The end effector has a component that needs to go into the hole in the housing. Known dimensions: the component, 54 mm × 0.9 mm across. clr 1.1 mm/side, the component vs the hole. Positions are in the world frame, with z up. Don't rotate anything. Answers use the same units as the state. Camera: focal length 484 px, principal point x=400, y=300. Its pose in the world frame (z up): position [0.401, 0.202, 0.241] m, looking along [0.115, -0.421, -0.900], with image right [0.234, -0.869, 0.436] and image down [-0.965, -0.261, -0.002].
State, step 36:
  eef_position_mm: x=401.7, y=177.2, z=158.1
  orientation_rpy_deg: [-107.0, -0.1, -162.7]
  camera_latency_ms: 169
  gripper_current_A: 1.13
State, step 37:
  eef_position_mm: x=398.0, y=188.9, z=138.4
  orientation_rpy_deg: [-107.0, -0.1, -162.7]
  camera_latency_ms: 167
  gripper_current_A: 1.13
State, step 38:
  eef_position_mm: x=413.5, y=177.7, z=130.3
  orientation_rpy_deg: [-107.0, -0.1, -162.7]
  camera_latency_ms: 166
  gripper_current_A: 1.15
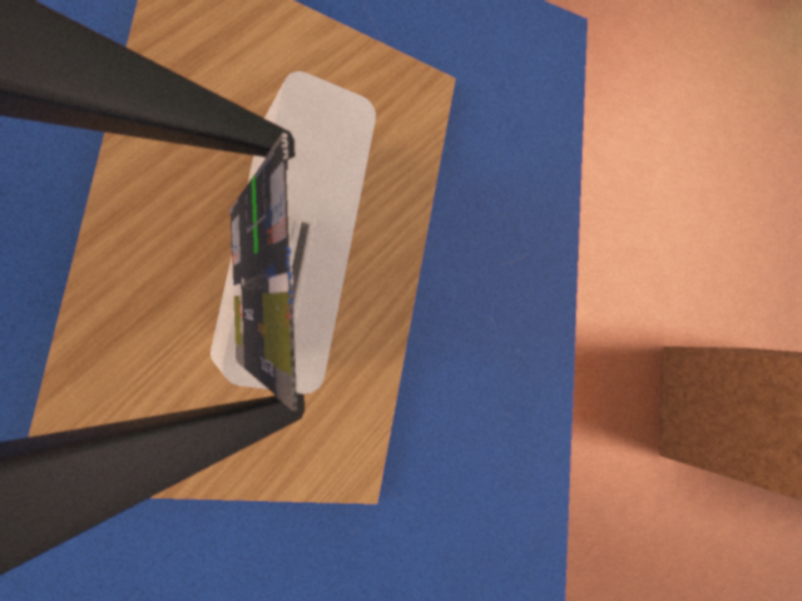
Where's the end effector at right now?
x=413.5, y=177.7, z=130.3

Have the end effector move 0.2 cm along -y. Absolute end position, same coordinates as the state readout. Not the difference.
x=413.5, y=175.7, z=130.3

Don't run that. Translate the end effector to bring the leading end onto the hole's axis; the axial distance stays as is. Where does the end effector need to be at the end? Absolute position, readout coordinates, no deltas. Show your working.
Now at x=413.5, y=177.7, z=130.3
Move by x=2.1, y=-20.4, z=0.0
x: 413.5 + 2.1 = 415.6
y: 177.7 - 20.4 = 157.3
z: 130.3 + 0.0 = 130.3
=> x=415.6, y=157.3, z=130.3
